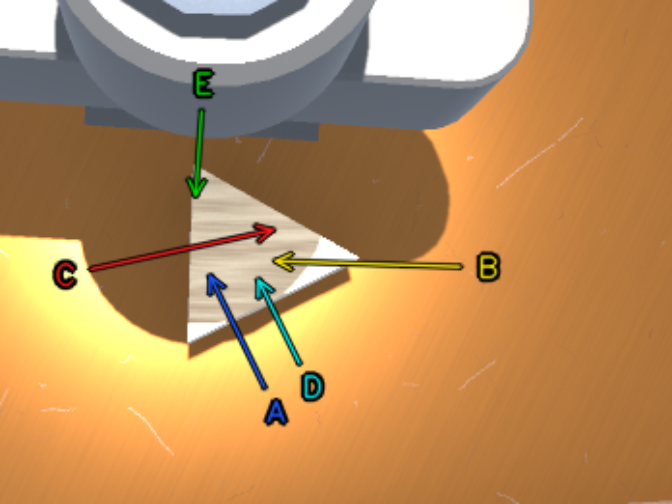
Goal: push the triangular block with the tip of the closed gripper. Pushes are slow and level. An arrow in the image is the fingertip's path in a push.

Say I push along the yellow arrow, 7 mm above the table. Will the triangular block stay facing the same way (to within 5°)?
Yes.
